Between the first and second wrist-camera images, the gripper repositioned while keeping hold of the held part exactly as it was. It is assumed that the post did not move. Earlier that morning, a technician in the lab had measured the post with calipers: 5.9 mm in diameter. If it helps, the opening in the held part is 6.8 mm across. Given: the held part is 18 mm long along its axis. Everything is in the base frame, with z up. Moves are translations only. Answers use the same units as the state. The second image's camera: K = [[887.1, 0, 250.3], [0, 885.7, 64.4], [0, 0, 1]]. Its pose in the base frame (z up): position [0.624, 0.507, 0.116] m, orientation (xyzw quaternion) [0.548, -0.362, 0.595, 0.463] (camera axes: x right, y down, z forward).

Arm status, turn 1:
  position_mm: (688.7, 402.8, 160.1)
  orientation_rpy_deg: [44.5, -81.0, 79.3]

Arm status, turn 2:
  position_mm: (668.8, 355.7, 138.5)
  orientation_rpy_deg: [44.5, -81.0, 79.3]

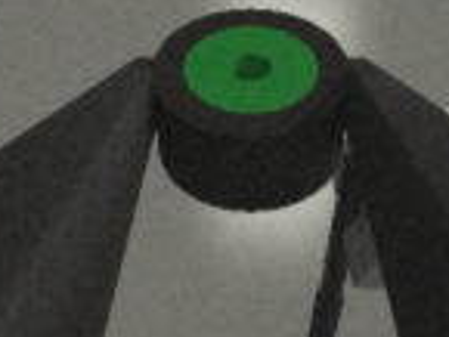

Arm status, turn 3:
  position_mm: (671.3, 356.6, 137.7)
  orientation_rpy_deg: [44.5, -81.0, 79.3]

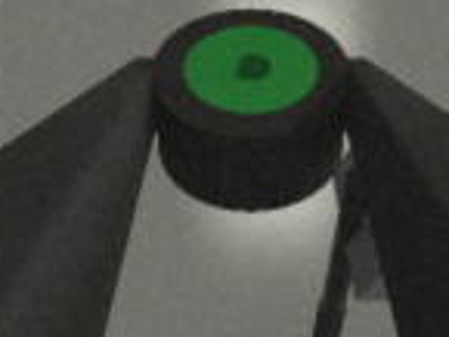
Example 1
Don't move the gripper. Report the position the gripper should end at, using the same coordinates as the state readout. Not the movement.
(671.3, 356.6, 137.7)
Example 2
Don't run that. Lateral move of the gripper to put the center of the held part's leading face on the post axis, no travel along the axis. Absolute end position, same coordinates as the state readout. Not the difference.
(671.3, 359.8, 158.3)
